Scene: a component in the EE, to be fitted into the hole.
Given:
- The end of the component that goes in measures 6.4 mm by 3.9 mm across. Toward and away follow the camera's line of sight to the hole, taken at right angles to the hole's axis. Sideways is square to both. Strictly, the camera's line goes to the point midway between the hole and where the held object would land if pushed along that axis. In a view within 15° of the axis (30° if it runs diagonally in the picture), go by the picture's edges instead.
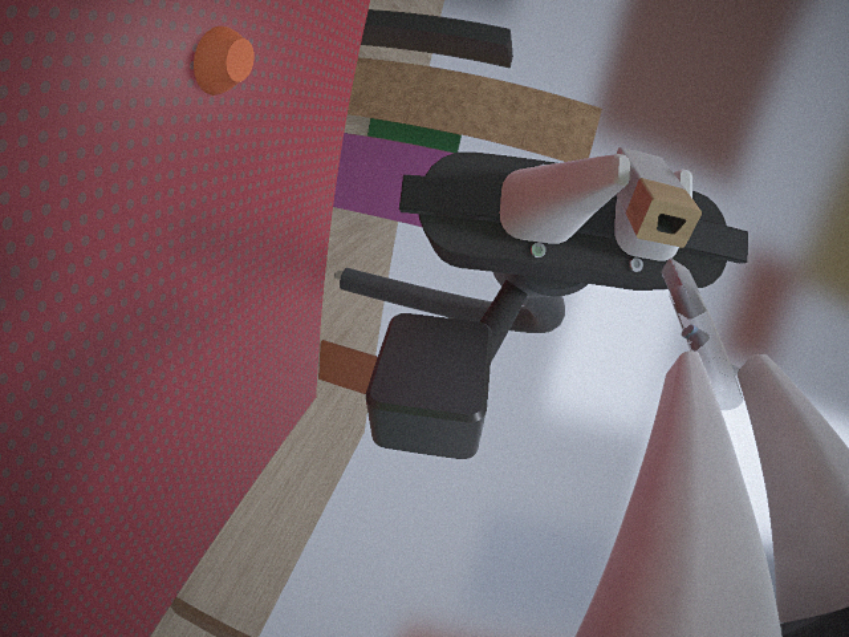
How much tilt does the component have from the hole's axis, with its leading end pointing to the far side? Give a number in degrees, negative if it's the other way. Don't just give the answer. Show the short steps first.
Leading end at [673, 269]
20 mm back along its center line: [708, 353]
If it were straight, that would be at [708, 351]
The difference has a component of 1.7 px to the far side
At about 3.14 px/mm, that's 1.7 / 3.14 = 0.5 mm
Its rear end leans asin(0.5 / 20) = 1° that way, so its leading end points to the near side
Answer: -1
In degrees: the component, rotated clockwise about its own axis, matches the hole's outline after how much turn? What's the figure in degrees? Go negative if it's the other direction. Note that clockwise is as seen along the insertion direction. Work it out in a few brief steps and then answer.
Across its leading end, its midline runs from [666, 276] to [680, 263]
Matched to the hole, that would run from [669, 277] to [677, 262]
So it's rolled about 20° clockwise
Answer: -20
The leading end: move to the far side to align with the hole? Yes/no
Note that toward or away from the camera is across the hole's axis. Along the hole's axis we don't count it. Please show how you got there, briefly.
Leading end at [673, 269], hole at [669, 224]
Gap along the axis ≈ 8.1 mm
Pushed straight in, it lands at [660, 244]
Its miss has a component of 12.8 px to the far side
Scale that way ≈ 3.64 px/mm
Offset = 12.8 / 3.64 = 3.5 mm
Answer: no
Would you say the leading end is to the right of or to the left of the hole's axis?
left
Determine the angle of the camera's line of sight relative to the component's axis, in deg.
48 degrees
